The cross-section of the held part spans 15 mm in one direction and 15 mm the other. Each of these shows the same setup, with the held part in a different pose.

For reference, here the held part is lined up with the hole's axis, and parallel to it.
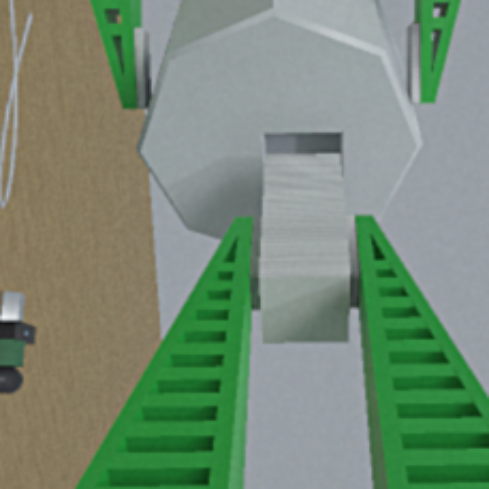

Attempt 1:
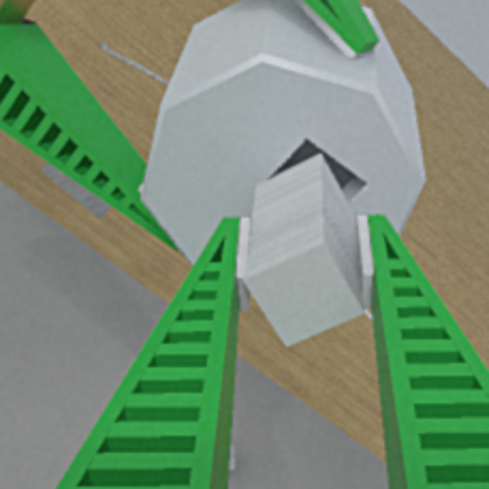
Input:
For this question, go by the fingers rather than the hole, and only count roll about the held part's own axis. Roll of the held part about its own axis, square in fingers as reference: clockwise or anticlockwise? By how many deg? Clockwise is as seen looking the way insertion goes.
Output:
27° anticlockwise
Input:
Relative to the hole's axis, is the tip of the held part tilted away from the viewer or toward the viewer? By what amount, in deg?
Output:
7° away
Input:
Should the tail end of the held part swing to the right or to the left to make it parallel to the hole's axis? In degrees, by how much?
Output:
2° left
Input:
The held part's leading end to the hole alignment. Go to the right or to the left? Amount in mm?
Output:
1.2 mm right
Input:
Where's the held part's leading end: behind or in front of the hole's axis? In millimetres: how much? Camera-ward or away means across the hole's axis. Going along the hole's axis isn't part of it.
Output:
1.8 mm behind
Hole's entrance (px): (312, 188)
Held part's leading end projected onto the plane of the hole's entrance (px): (305, 195)

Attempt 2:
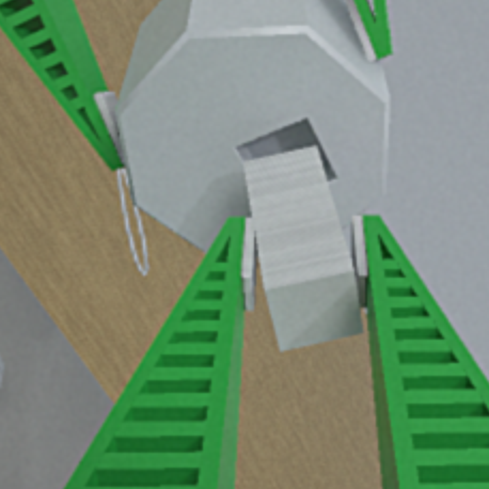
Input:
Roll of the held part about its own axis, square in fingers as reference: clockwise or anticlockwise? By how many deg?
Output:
8° anticlockwise
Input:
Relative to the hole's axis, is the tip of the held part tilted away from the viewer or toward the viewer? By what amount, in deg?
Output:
2° toward
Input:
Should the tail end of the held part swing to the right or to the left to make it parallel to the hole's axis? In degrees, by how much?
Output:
6° left
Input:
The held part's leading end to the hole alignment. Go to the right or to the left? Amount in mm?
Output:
0.3 mm right
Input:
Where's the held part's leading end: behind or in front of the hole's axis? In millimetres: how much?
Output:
0.4 mm behind
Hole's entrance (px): (286, 163)
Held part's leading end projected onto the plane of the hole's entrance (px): (285, 165)

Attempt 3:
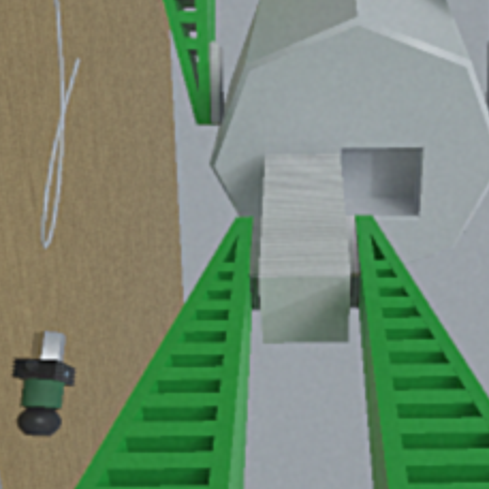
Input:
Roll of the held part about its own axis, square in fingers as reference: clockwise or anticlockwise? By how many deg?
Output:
0°
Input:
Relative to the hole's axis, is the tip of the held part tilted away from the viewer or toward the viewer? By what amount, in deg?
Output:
4° toward
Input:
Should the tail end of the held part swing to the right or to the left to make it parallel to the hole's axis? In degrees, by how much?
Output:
2° left
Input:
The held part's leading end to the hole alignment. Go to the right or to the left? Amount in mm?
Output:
16.0 mm right
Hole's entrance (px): (380, 184)
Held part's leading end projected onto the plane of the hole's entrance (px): (303, 183)

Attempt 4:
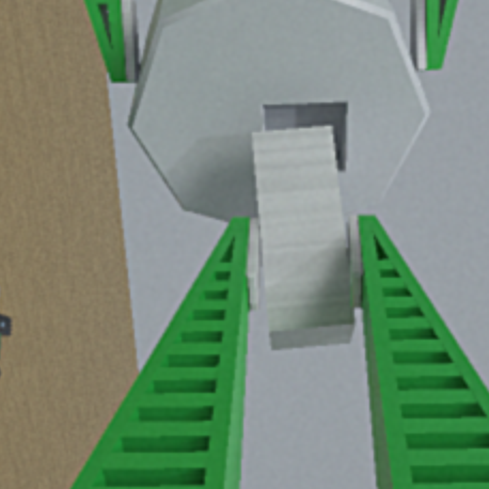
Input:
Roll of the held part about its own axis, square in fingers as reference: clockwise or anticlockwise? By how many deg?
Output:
1° clockwise
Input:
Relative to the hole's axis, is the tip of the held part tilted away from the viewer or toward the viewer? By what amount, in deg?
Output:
32° toward
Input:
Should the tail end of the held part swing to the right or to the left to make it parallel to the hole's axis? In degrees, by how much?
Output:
0°
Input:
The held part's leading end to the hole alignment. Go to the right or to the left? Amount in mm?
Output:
2.8 mm right
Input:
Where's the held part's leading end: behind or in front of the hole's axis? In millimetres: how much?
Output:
1.4 mm in front
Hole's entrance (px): (305, 140)
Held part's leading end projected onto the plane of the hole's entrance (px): (290, 135)
